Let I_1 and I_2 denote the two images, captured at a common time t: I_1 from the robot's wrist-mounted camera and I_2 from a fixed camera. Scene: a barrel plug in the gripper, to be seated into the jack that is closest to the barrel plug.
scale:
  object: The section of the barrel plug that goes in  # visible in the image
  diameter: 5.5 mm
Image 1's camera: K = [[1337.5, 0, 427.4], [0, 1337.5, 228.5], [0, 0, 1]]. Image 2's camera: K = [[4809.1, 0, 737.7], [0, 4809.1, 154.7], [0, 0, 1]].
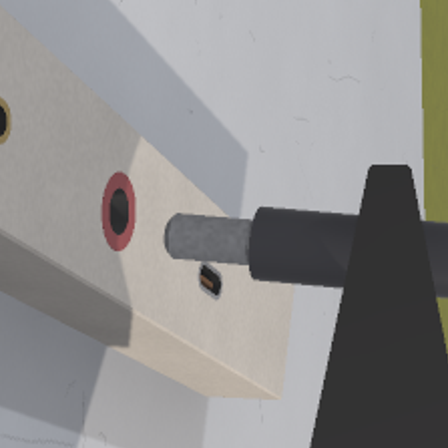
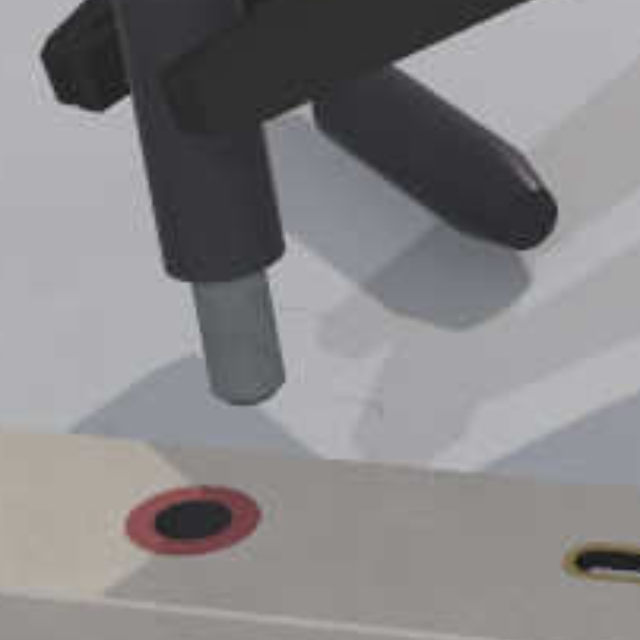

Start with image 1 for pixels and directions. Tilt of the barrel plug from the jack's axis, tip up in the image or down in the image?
Up
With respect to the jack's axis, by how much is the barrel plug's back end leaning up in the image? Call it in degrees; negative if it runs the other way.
-3.6
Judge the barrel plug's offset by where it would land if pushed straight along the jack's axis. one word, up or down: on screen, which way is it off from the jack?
down
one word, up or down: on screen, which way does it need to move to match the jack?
up
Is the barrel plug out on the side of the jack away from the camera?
No
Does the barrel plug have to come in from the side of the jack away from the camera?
No
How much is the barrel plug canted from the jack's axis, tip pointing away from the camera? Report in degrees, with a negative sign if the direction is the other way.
-4.5
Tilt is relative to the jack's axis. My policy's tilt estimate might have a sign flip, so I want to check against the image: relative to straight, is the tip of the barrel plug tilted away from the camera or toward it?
The tip is tilted toward the camera.
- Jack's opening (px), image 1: (119, 211)
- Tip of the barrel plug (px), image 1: (169, 235)
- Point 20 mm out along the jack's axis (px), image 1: (272, 215)
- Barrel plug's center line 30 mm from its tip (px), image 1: (416, 257)
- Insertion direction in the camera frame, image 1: [-0.98, -0.02, 0.20]
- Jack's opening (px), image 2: (193, 520)
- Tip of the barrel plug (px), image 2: (250, 394)
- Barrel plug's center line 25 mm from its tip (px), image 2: (191, 77)
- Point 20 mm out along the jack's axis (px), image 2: (165, 278)
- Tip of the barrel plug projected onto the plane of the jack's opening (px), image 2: (261, 497)
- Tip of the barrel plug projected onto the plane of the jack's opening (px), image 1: (101, 233)
